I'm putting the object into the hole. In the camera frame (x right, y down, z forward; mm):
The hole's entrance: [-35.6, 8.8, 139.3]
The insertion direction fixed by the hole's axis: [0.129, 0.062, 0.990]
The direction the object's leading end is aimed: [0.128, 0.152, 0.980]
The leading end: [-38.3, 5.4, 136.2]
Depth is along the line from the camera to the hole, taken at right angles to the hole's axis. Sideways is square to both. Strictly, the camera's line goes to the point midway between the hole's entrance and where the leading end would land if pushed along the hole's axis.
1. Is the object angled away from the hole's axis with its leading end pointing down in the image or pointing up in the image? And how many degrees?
5° down
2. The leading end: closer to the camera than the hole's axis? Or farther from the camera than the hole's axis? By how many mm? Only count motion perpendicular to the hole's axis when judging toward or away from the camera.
2.4 mm farther
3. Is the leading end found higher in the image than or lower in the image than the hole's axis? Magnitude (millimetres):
3.1 mm higher
